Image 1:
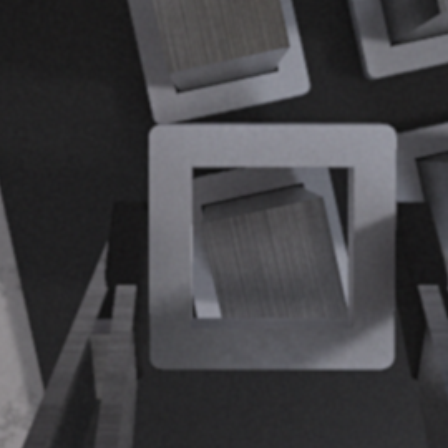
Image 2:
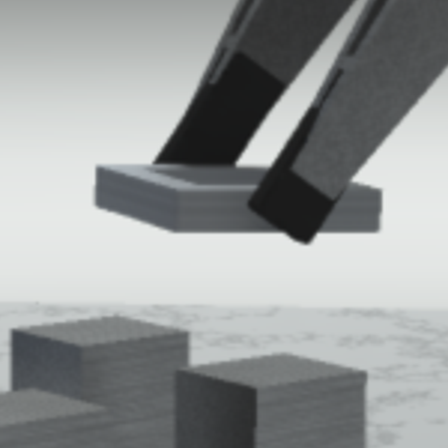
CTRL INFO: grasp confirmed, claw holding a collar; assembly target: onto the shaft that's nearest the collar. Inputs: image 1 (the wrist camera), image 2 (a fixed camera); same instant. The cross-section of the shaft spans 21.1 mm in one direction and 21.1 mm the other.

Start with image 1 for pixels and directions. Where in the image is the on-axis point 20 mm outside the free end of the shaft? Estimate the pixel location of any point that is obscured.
(282, 287)
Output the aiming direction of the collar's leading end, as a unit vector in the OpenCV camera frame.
[0.00, -0.06, 1.00]
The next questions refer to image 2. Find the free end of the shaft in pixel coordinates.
(271, 369)
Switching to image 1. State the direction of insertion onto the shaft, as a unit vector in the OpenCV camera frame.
[0.00, 0.00, 1.00]
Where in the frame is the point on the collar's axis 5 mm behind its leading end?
(271, 246)
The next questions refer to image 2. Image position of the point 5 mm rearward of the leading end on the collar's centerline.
(237, 186)
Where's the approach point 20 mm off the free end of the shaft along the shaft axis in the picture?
(273, 241)
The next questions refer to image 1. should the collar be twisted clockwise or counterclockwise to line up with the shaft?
counterclockwise
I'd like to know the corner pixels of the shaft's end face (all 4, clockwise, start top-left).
(200, 224), (323, 197), (350, 319), (227, 346)
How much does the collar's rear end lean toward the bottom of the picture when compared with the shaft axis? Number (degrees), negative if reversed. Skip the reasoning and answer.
+3.4
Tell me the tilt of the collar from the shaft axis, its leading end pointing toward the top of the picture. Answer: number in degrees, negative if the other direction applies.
+3.4
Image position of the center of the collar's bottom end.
(270, 241)
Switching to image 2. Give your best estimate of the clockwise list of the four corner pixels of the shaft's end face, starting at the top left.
(175, 368), (284, 352), (366, 371), (256, 387)
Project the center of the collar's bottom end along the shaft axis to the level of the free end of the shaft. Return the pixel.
(233, 376)
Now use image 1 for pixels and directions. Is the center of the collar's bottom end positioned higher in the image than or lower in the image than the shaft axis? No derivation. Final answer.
Higher
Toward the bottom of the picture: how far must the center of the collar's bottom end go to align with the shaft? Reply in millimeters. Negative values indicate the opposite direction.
+7.3
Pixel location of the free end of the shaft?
(275, 271)
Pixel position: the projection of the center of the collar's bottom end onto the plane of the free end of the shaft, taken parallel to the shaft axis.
(263, 228)
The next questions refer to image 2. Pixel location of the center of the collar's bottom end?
(235, 219)
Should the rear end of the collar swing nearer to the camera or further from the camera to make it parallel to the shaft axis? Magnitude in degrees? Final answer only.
Nearer, 1.3°
